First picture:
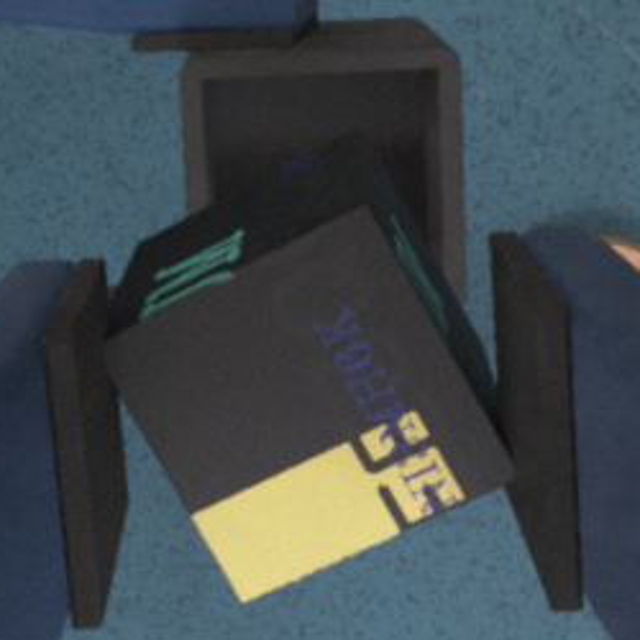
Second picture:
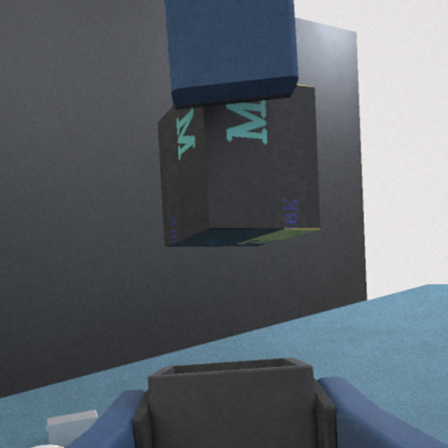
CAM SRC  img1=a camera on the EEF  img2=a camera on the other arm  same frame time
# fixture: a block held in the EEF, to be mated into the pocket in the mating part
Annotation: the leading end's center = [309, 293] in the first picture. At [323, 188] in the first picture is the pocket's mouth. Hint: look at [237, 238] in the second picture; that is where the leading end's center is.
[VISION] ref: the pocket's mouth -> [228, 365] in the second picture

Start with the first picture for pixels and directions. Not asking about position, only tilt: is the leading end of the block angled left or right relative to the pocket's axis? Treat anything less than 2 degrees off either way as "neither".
right

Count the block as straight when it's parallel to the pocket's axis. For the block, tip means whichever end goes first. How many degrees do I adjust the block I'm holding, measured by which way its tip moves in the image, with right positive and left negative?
-3°

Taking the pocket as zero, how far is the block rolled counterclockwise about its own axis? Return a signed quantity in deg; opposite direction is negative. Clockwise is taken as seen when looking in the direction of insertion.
26

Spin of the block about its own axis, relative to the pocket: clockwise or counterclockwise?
counterclockwise

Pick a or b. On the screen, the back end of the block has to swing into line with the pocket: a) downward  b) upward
b

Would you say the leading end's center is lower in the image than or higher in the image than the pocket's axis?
lower

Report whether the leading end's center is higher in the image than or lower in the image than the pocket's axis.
lower

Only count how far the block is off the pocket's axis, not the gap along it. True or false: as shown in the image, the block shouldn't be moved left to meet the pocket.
True

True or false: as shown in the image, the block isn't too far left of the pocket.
False

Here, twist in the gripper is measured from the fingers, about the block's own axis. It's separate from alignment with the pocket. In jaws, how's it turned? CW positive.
-25°

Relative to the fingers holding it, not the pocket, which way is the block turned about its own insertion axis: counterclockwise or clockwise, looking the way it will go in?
Counterclockwise
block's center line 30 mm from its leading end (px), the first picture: [304, 405]
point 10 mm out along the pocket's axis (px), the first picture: [327, 207]
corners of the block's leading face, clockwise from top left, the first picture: [138, 242], [360, 125], [483, 344], [260, 451]
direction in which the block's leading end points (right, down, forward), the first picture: [0.14, -0.19, 0.97]
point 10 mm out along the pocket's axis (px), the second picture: [225, 325]
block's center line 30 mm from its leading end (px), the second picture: [231, 110]
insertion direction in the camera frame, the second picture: [0.08, 1.00, 0.01]
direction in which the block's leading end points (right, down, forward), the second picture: [0.06, 1.00, 0.06]
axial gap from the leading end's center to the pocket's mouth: 30.4 mm
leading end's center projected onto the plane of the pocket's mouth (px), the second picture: [246, 365]
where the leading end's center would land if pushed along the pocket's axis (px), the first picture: [301, 222]
